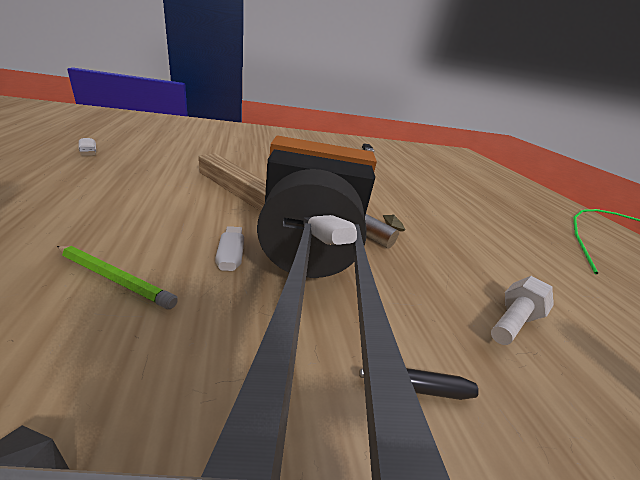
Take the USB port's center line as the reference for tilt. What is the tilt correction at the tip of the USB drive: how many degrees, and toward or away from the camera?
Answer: 23° toward the camera

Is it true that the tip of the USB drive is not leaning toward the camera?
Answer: Yes

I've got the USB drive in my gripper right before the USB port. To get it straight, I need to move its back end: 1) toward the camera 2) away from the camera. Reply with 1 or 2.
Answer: 2

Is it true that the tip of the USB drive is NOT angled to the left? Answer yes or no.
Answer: no

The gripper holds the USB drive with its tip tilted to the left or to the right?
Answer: The tip is tilted to the left.

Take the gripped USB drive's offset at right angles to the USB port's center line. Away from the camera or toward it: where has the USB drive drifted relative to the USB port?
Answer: Toward it

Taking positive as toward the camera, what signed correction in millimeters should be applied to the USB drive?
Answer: -5.0 mm

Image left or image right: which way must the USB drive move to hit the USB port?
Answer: Image left

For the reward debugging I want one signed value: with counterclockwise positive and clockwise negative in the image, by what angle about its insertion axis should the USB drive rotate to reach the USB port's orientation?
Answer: -9°

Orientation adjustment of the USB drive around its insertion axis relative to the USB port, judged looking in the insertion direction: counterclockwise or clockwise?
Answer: clockwise
